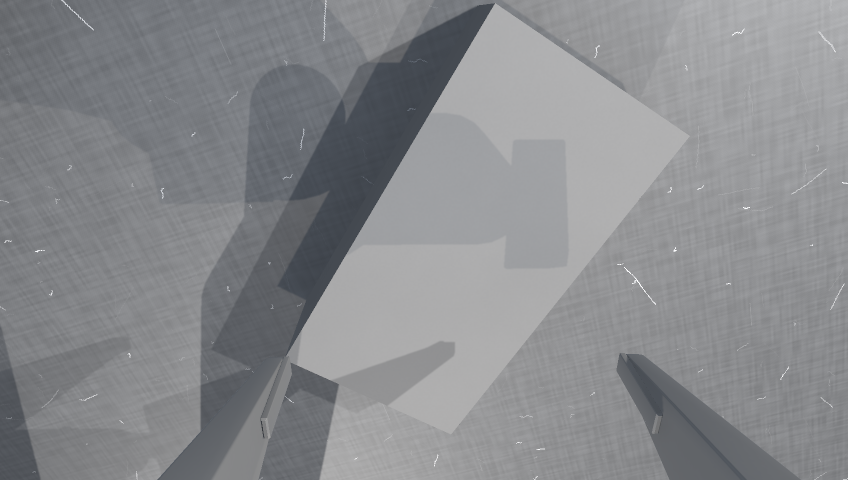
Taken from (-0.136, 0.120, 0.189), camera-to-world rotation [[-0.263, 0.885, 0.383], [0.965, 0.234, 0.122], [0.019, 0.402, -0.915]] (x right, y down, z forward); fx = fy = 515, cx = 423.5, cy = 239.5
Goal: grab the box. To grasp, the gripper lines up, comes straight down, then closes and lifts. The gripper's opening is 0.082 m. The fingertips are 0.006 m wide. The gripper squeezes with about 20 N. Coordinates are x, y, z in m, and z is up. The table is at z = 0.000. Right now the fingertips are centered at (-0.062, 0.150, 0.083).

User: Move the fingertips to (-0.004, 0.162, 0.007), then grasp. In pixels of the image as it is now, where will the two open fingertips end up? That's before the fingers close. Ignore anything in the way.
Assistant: (335, 364) and (524, 362)

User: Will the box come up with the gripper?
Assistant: No
